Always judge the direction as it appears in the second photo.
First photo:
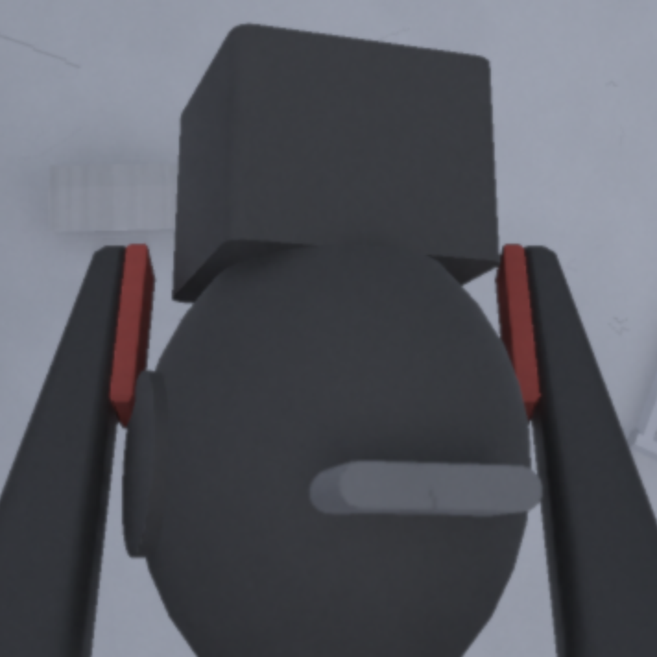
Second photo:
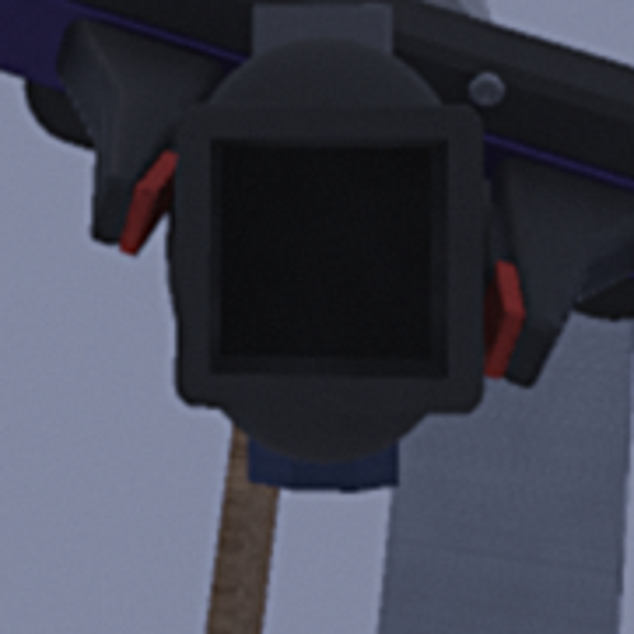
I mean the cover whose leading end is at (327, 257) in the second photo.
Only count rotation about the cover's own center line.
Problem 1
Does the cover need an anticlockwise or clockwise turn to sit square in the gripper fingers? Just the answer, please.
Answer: clockwise

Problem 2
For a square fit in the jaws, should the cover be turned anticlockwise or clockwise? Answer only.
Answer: clockwise
